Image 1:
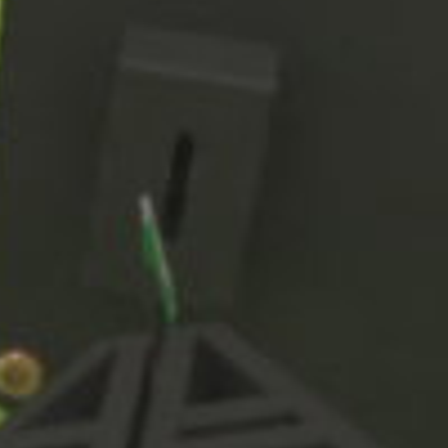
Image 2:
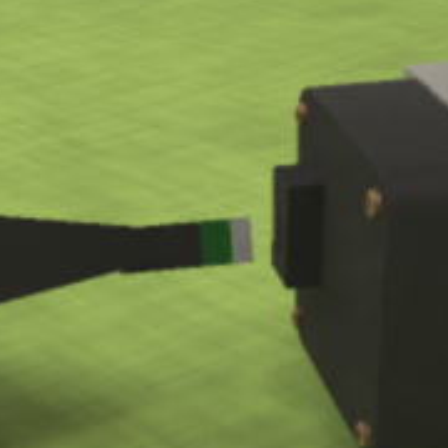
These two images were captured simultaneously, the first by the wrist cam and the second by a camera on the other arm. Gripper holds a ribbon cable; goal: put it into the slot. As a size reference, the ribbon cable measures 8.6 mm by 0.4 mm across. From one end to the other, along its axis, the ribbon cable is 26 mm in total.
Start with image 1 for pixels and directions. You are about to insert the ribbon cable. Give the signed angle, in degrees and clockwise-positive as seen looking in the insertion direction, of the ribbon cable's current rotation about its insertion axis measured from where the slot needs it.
-22°

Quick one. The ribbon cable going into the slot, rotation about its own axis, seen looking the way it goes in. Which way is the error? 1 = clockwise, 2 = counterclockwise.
2

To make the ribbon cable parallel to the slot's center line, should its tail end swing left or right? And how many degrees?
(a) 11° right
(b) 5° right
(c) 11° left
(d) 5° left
d

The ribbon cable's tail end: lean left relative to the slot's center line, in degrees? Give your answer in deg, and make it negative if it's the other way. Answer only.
-5

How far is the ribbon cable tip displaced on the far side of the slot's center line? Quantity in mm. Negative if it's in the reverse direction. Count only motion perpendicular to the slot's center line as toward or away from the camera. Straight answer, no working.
+2.1

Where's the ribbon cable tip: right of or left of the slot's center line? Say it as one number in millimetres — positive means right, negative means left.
-1.0

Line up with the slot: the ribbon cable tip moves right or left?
Right
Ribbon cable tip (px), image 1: (157,245)
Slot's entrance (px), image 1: (177,190)
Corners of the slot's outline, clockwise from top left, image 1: (177,134), (197,137), (176,245), (157,242)
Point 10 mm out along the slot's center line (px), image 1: (169,257)
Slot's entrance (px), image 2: (278,228)
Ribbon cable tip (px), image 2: (251,239)
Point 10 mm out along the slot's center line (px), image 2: (226,232)
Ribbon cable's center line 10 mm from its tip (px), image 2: (200,244)
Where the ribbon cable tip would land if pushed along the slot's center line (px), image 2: (277,237)
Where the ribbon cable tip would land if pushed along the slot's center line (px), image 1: (161,212)

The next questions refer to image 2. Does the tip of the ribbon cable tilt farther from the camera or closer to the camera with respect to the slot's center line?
Farther

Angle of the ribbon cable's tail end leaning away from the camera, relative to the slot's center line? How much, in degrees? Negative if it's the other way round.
-6
